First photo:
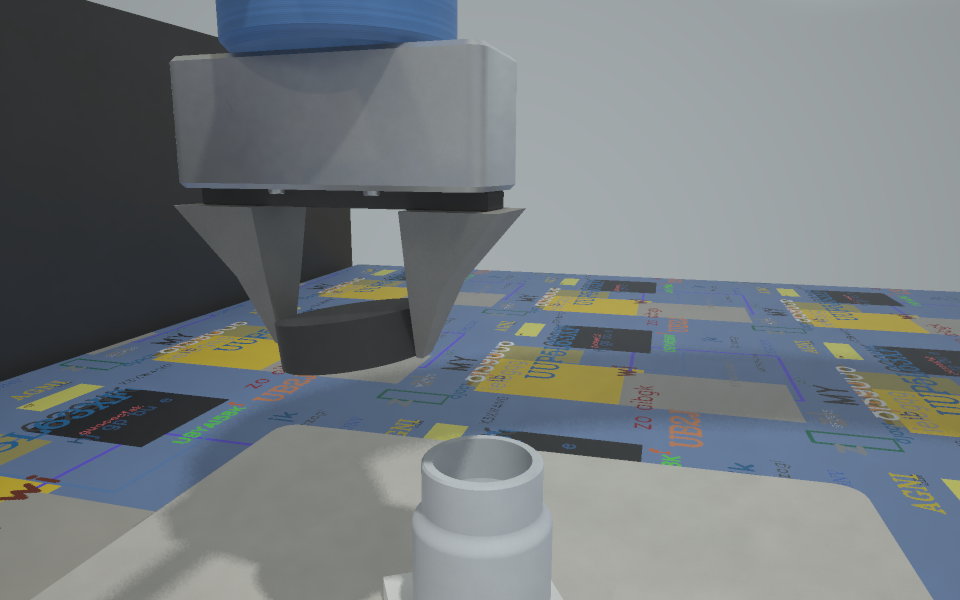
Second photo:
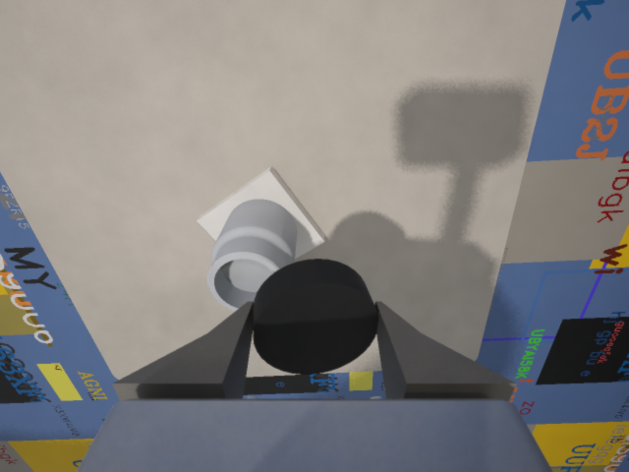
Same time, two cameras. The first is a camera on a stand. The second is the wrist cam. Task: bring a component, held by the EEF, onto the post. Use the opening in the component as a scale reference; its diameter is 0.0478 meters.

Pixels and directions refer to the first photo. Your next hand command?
Swing the component's rear end 7° right and 5° closer to the camera, pivoting on its leading end. Move the component 4.5 cm right and 0.4 cm farther from the camera. Then slide it straight on.
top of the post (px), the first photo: [482, 458]
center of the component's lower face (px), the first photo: [357, 356]
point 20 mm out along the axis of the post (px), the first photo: [482, 408]
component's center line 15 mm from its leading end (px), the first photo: [351, 314]
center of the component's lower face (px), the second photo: [311, 305]
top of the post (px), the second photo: [246, 285]
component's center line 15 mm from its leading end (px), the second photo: [317, 331]
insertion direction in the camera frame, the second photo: [0.00, -0.49, 0.87]
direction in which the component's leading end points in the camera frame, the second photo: [-0.15, -0.51, 0.84]
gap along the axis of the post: 4.3 cm
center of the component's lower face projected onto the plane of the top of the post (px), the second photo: [312, 254]
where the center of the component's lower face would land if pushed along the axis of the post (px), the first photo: [361, 468]

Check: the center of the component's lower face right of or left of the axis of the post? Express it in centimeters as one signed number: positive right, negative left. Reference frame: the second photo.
3.4
